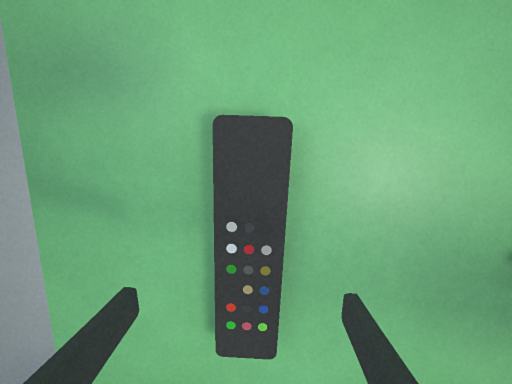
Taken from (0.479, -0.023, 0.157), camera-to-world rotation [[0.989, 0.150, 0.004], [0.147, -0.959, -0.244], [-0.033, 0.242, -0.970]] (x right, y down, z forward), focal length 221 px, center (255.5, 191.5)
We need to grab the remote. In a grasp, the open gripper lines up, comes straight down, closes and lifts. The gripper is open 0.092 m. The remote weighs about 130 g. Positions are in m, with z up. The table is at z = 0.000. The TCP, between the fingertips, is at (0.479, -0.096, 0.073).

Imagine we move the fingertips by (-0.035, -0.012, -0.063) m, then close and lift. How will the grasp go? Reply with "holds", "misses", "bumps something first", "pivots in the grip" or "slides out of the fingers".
bumps something first

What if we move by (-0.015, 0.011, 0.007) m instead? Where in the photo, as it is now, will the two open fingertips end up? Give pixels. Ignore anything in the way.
(93, 283) and (318, 289)

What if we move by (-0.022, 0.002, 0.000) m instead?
(90, 288) and (294, 294)

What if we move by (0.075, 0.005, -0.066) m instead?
(287, 245) and (414, 248)
